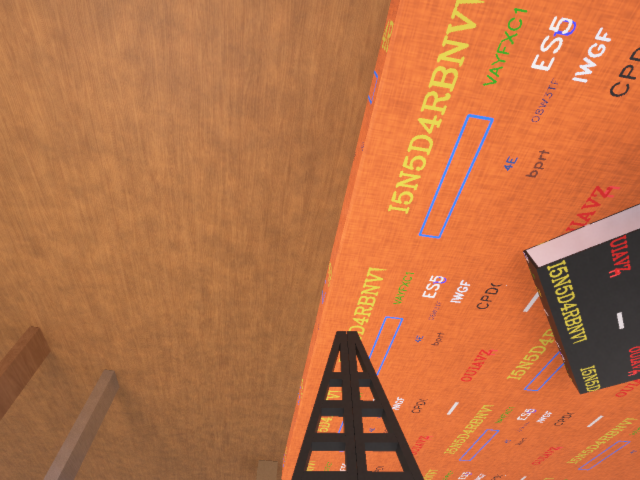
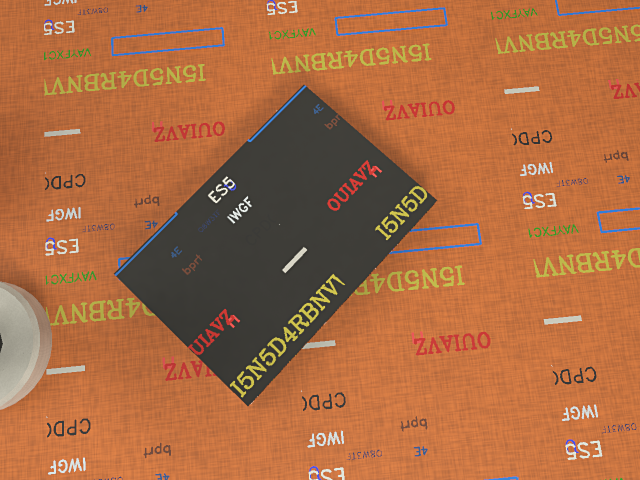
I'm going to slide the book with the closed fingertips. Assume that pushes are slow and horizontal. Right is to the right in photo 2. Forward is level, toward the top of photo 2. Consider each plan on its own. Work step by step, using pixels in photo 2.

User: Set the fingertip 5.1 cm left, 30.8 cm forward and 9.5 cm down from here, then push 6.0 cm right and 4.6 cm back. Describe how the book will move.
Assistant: Center of mass: (278, 239)
Path: (180, 166) to (263, 229)
Looking along the push, its line passes 0.1 cm right of the center of mass.
That leaves almost no lever to turn it.
Answer: It slides along with almost no turn.

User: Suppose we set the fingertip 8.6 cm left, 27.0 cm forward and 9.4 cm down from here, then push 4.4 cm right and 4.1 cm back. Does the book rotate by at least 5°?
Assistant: Center of mass: (278, 239)
Path: (127, 217) to (188, 275)
Looking along the push, its line passes 6.1 cm right of the center of mass.
Pushing on the right turns it counterclockwise.
Answer: Yes.
